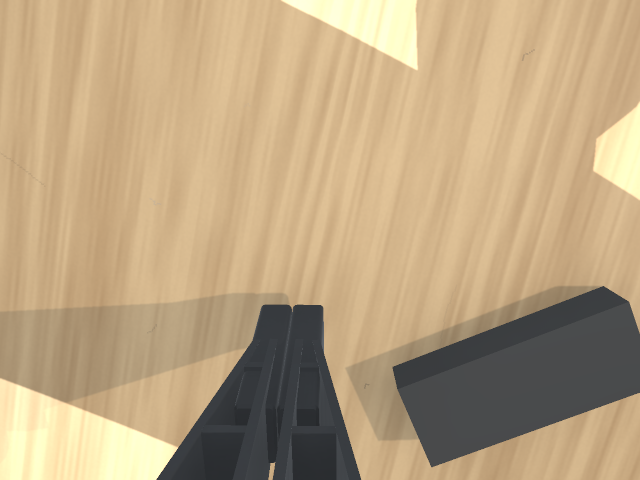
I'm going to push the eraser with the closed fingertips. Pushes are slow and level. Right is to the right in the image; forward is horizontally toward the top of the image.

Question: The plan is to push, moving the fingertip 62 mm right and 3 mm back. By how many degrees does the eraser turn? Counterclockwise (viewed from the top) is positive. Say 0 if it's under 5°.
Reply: -10

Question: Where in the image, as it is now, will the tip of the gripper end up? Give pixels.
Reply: [563, 342]

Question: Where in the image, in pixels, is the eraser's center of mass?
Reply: [518, 376]

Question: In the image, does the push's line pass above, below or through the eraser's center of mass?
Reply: Above it
